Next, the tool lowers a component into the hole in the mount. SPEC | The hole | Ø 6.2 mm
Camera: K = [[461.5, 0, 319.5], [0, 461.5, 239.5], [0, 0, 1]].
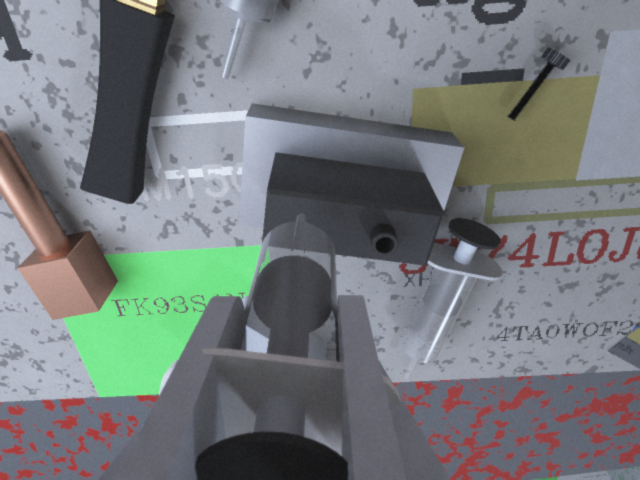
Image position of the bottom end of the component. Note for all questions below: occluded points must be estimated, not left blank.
[301, 217]
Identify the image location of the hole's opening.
[384, 245]
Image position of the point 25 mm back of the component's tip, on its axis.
[297, 258]
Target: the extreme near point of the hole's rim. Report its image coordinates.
[384, 237]
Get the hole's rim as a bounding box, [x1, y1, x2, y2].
[375, 236, 394, 253]
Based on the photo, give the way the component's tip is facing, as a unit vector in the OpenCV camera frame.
[0.01, -0.46, 0.89]
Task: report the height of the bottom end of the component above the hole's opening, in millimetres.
1.6
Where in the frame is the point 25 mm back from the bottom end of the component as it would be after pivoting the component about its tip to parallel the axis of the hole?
[298, 263]
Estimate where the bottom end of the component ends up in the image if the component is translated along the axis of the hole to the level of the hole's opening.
[302, 215]
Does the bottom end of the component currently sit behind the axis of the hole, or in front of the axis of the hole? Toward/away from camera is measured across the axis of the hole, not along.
In front
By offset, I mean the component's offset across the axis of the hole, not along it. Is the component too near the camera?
Yes
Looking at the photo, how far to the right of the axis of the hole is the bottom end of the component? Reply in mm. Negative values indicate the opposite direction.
-25.3
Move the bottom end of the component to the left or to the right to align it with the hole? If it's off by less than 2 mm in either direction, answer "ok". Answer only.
Right
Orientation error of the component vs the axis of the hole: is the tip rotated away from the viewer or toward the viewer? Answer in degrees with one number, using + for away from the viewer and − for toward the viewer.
+3.5
